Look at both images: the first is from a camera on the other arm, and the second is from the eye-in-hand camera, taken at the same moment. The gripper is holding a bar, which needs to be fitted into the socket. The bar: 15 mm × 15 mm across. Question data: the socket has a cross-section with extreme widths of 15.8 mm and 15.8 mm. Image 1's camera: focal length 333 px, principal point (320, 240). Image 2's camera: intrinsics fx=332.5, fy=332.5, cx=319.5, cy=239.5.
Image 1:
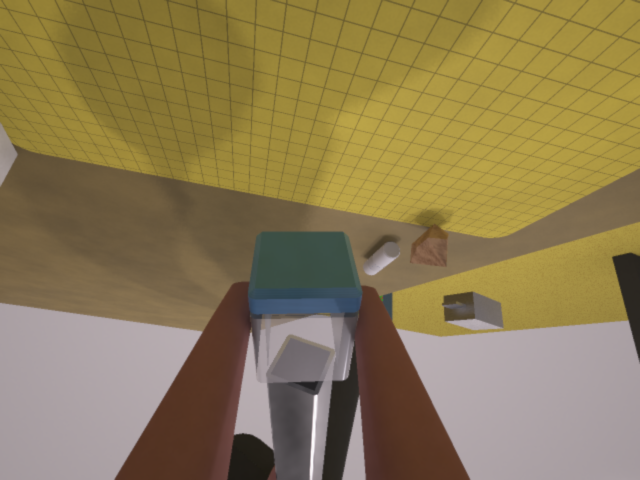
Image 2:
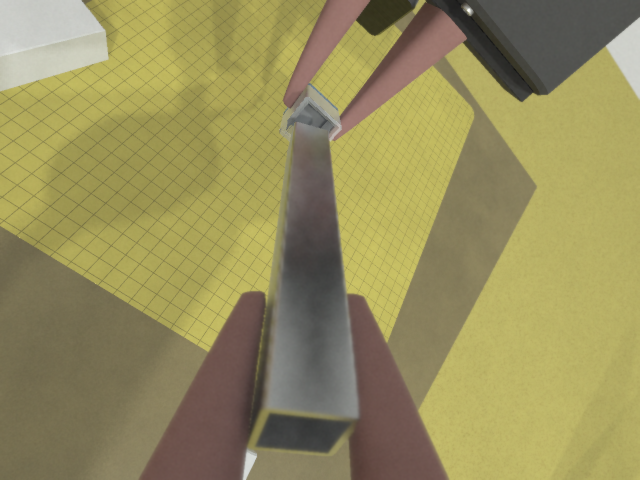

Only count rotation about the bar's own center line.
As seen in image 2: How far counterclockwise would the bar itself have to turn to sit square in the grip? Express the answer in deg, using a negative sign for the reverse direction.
+13.2

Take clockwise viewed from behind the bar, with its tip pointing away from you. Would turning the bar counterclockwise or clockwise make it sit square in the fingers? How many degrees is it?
counterclockwise, 13.2°

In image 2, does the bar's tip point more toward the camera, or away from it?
away
